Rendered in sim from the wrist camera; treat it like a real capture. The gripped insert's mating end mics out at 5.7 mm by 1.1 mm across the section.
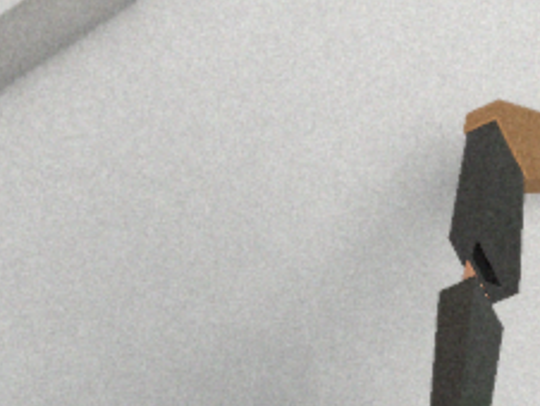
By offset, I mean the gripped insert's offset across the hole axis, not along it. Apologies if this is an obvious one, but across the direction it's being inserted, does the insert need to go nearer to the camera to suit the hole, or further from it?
further

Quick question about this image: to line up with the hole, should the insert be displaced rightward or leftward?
It should be displaced rightward.
